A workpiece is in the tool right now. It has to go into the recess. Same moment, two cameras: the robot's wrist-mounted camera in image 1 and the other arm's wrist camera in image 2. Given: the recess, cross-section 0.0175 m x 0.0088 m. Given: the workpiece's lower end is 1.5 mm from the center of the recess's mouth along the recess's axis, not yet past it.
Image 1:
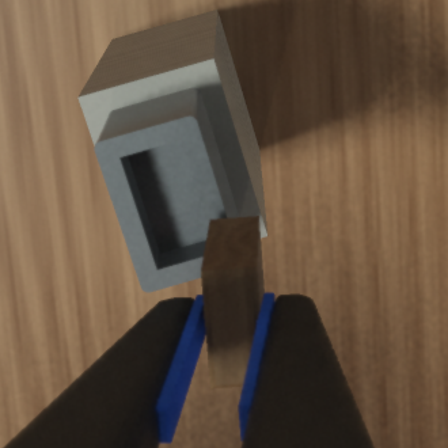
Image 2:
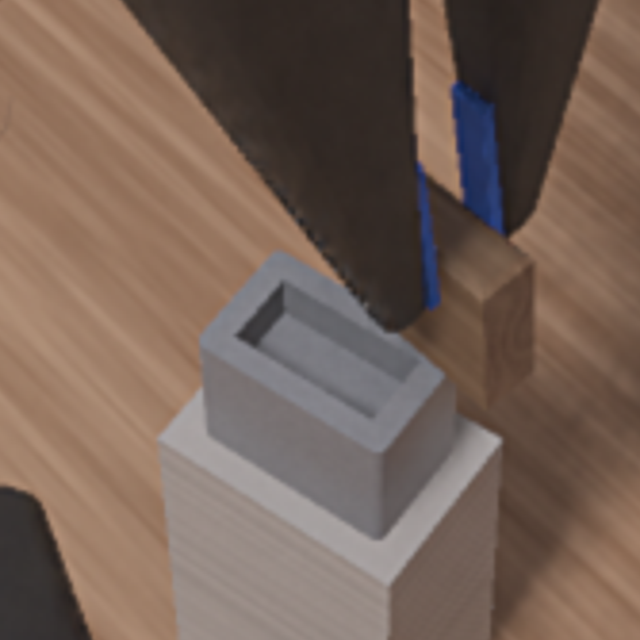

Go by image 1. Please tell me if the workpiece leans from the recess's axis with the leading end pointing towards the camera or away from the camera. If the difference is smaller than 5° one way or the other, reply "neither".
neither

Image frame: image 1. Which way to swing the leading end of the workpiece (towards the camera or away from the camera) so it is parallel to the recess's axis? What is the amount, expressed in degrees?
Towards, 1°

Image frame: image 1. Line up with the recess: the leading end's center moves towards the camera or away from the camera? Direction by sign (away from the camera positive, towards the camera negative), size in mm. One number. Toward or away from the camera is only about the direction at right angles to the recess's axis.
-8.2

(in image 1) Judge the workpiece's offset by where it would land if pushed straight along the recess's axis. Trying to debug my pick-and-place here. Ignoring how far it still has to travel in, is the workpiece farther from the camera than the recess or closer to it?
Farther

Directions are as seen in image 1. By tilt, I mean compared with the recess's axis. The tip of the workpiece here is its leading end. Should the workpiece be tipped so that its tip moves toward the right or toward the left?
Its tip should move toward the left.

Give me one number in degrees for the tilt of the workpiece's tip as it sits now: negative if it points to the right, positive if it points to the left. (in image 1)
-2°

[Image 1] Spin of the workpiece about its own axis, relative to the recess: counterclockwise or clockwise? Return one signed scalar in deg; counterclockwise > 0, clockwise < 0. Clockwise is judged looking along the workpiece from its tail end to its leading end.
-12

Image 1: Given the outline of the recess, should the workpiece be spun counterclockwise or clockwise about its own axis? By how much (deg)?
Counterclockwise, 12°
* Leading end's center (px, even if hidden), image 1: (238, 268)
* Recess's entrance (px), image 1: (168, 205)
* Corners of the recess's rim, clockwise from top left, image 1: (119, 157), (180, 140), (216, 252), (157, 270)
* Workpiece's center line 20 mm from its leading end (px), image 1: (233, 328)
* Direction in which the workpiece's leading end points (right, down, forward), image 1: [-0.05, -0.19, 0.98]
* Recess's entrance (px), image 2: (327, 348)
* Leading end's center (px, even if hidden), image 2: (456, 347)
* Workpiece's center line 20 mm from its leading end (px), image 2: (451, 234)
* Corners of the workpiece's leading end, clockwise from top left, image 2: (390, 321), (427, 292), (523, 374), (486, 405)
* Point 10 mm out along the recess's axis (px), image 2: (325, 293)
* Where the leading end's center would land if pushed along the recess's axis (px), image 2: (455, 356)
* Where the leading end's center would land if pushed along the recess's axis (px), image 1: (238, 263)

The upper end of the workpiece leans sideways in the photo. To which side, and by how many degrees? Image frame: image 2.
Left, 3°

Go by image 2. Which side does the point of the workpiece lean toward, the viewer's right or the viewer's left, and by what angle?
The viewer's right, 3°
